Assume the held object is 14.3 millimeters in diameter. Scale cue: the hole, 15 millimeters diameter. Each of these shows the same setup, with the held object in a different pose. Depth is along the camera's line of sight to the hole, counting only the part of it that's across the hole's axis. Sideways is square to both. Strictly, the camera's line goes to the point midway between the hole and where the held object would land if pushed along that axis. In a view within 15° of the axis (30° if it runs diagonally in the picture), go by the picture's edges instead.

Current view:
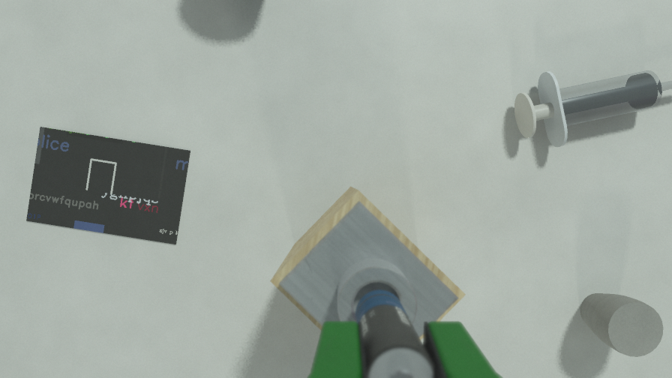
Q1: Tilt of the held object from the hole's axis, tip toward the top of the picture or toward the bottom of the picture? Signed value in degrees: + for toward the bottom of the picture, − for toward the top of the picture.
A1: 0.0

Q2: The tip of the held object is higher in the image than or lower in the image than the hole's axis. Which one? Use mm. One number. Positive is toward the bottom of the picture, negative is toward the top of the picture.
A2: 0

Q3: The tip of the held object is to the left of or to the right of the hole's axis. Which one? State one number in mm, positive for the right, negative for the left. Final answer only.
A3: 0
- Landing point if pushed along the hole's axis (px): [377, 306]

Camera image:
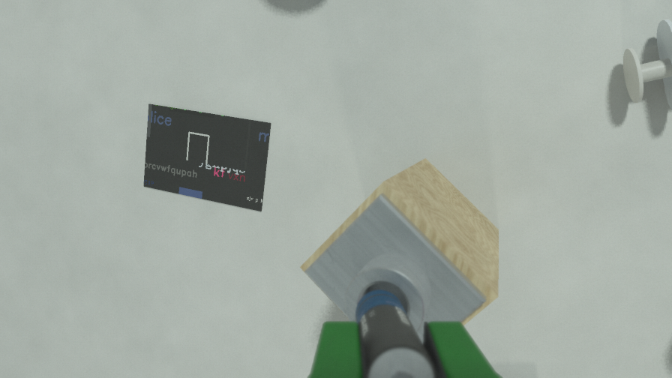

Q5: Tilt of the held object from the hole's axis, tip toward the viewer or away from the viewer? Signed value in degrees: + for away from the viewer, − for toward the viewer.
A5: 15.1

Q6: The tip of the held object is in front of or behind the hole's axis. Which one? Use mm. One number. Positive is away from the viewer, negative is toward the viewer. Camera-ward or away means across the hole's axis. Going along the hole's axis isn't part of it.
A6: 0
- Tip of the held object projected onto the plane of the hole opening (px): [383, 307]
